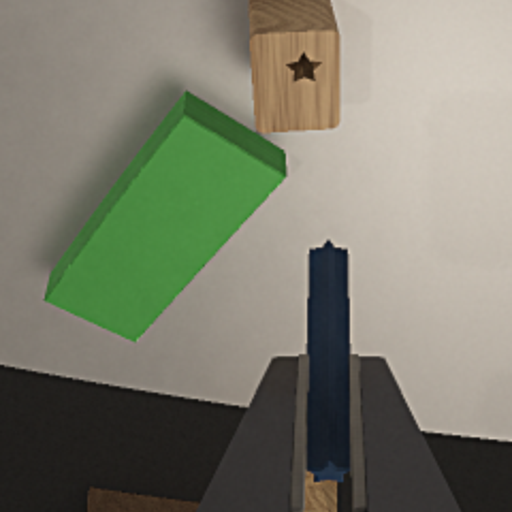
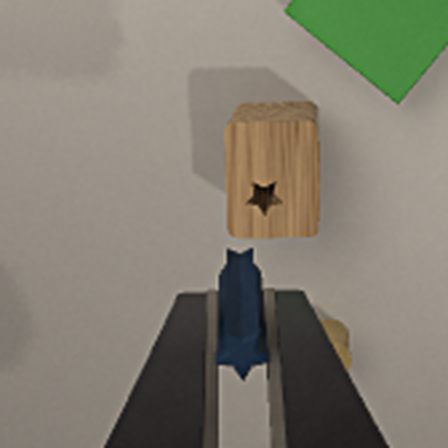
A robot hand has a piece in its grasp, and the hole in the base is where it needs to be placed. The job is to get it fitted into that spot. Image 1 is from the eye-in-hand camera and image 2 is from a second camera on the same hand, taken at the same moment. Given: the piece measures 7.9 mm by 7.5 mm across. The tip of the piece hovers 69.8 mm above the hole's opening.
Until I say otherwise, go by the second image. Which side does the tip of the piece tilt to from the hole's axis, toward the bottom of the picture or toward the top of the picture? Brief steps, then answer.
Tip at (240, 264)
50 mm back along its center line: (242, 354)
If it were straight, that would be at (208, 377)
The difference has a component of 23.2 px toward the top of the picture
At about 6.34 px/mm, that's 23.2 / 6.34 = 3.7 mm
Its rear end leans asin(3.7 / 50) = 4° that way, so its tip points toward the bottom of the picture
=> Down
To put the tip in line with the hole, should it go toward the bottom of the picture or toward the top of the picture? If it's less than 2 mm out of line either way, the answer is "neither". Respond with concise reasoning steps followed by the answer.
Tip at (240, 264), hole at (264, 197)
Gap along the axis ≈ 69.8 mm
Pushed straight in, it lands at (263, 177)
Its miss has a component of 20.1 px toward the top of the picture
Scale that way ≈ 3.69 px/mm
Offset = 20.1 / 3.69 = 5.4 mm
=> Down
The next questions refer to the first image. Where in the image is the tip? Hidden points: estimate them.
(328, 251)
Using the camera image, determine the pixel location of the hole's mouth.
(303, 68)
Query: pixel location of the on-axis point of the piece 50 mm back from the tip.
(328, 470)
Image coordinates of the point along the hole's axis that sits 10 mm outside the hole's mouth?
(306, 85)
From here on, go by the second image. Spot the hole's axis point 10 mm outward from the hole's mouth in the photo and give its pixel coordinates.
(261, 207)
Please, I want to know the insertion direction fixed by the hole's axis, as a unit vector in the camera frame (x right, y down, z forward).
[0.09, -0.07, 0.99]
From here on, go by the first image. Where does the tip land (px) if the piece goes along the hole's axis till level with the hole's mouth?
(304, 85)
